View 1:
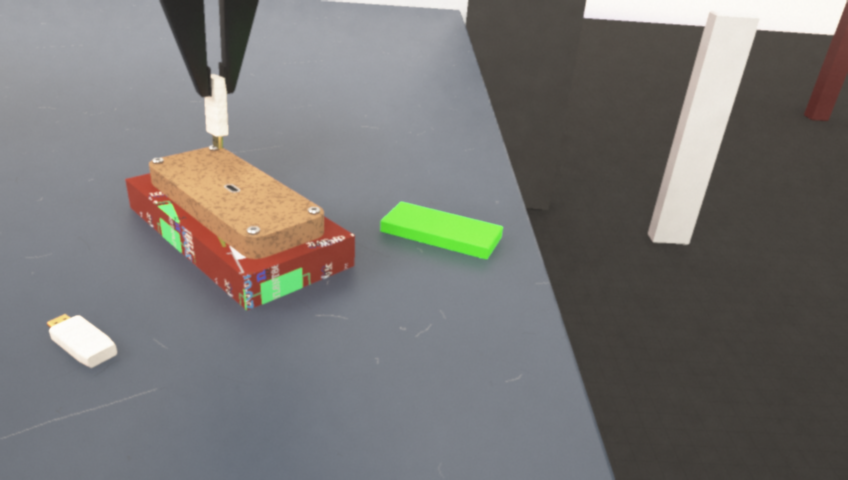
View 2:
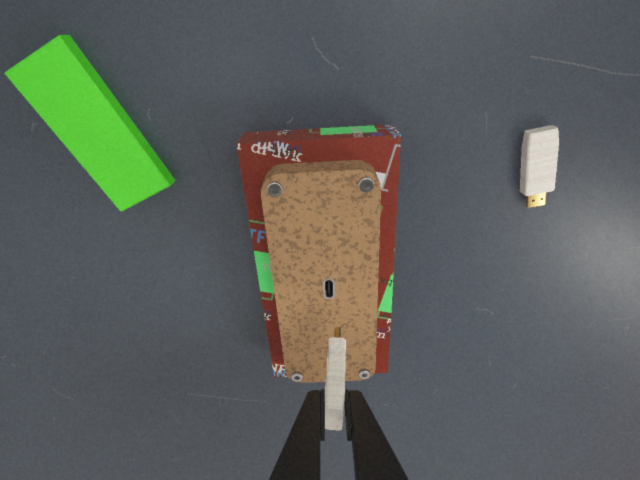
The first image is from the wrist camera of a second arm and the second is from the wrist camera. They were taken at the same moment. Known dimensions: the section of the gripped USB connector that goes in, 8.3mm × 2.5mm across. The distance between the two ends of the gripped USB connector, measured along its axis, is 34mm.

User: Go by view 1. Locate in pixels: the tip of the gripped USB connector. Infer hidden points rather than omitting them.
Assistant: (218, 147)
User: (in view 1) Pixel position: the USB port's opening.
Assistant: (232, 188)
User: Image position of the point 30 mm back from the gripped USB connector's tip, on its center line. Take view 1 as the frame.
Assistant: (214, 85)
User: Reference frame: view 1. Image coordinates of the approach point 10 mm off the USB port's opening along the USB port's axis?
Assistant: (230, 170)
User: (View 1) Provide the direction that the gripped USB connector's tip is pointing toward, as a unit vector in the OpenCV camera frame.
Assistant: [-0.08, 0.91, 0.40]
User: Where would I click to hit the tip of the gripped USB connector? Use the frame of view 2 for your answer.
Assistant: (337, 334)
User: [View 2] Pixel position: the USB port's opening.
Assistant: (329, 288)
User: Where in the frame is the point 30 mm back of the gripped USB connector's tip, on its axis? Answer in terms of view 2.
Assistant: (334, 406)
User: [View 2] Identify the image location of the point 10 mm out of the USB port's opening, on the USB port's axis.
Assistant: (329, 304)
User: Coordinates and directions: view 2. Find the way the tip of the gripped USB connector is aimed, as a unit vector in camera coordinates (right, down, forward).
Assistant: [0.08, -0.55, 0.83]
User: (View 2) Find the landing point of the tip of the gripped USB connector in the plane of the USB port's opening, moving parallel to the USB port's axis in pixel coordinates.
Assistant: (335, 299)
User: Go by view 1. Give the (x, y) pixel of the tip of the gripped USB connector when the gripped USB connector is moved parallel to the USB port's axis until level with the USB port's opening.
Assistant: (221, 185)
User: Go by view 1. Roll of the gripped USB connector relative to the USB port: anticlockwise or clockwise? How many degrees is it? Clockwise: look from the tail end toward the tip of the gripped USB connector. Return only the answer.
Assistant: Clockwise, 3 degrees
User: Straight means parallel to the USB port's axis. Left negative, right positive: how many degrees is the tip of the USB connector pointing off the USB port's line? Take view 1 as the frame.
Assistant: -3°
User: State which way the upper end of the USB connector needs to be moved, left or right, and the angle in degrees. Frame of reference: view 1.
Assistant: Left, 3 degrees
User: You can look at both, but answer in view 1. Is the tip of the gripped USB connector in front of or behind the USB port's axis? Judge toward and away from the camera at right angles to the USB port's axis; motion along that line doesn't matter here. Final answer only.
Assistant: Behind
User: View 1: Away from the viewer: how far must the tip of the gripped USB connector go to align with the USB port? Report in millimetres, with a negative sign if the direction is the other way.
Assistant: -4
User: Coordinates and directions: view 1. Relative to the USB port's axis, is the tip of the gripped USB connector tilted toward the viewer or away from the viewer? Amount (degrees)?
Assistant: Toward, 6 degrees
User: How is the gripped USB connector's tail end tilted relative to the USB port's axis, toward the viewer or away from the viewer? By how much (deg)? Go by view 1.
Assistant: Away, 6 degrees
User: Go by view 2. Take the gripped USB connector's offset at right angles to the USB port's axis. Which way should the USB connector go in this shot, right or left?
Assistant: It should go left.
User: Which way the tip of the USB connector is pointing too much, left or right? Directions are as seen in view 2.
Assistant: It points too much to the right.
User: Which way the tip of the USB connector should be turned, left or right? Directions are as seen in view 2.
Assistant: It should be turned to the left.
